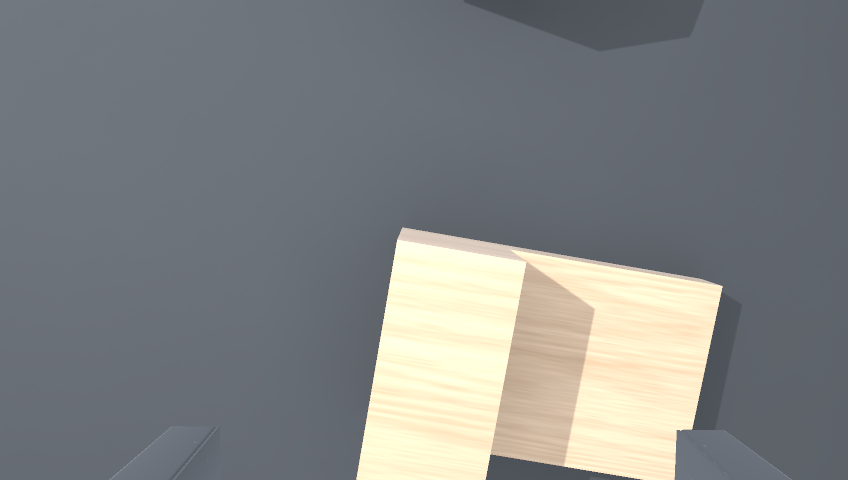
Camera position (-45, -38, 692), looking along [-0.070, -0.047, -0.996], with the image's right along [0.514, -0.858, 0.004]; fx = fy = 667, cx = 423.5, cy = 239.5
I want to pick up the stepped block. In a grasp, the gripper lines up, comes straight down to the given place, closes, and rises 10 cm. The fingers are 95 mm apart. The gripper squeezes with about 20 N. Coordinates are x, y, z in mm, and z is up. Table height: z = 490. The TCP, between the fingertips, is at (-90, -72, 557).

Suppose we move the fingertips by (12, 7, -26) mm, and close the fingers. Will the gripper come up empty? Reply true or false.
false

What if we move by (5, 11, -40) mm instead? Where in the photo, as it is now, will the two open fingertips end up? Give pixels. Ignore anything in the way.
(236, 356) and (591, 359)

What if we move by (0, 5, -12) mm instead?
(215, 418) and (634, 421)

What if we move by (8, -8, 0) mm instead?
(275, 438) and (731, 441)

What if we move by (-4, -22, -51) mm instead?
(332, 431) and (663, 433)
